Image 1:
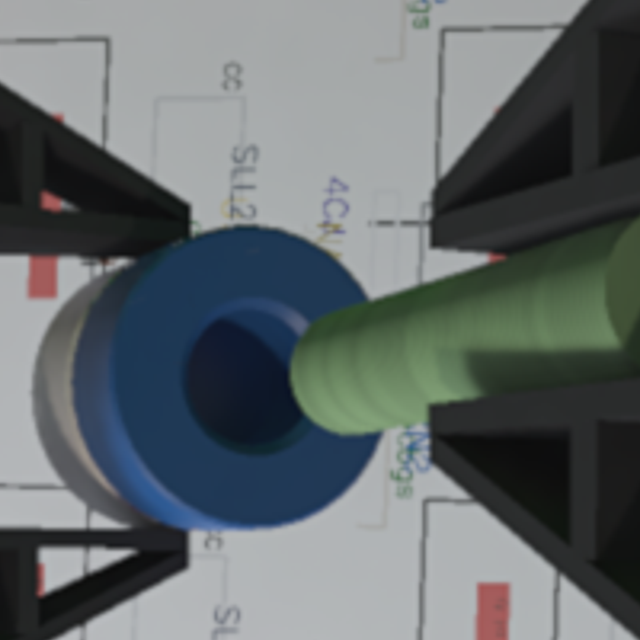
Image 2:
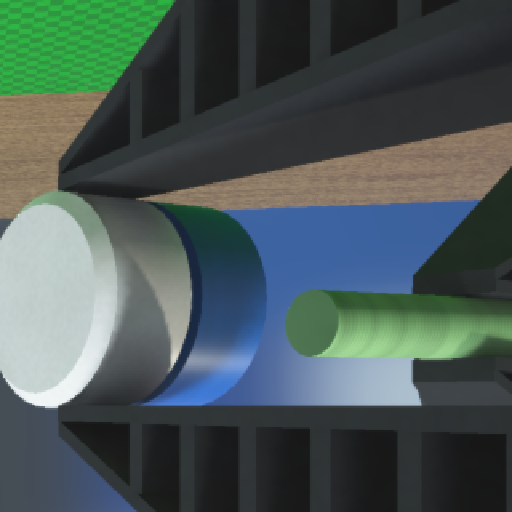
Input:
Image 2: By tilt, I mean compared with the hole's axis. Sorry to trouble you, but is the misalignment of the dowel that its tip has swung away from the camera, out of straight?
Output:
Yes
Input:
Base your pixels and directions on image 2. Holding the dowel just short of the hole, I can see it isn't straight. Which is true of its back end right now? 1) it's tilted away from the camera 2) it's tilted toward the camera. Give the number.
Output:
2
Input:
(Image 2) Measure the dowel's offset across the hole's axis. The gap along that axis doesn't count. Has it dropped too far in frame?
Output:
Yes
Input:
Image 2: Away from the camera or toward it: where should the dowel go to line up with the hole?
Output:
Away from it
